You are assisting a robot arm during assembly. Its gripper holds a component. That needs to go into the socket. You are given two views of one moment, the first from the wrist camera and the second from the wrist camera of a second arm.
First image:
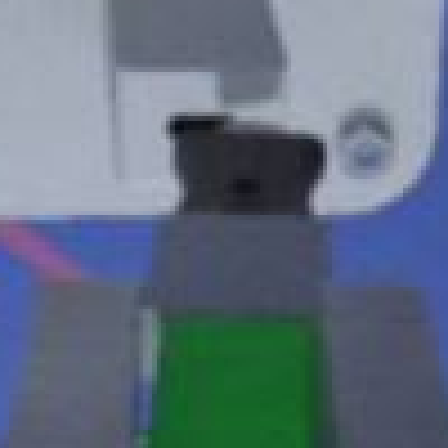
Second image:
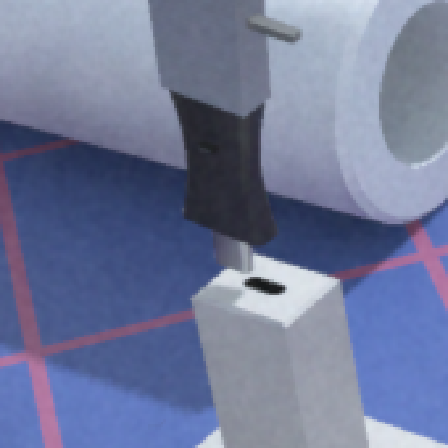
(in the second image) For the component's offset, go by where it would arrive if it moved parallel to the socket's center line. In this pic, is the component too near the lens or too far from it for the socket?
Too far
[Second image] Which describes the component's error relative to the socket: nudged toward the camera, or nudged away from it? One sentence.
It's nudged away from the camera.
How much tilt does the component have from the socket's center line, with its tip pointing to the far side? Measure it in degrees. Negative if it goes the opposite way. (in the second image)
4.3
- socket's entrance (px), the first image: (202, 127)
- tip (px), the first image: (250, 132)
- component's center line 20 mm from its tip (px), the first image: (242, 254)
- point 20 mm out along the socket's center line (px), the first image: (225, 249)
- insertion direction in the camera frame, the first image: [-0.08, -0.42, 0.91]
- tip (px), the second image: (235, 265)
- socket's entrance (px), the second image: (264, 286)
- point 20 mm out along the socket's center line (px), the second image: (226, 93)
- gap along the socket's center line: 1.6 mm
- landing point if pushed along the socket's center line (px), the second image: (238, 279)
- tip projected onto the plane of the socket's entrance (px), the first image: (248, 123)
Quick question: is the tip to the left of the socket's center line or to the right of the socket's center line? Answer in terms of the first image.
right
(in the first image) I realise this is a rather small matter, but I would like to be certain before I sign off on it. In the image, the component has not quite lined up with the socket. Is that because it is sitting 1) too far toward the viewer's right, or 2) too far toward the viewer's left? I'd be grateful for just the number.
1
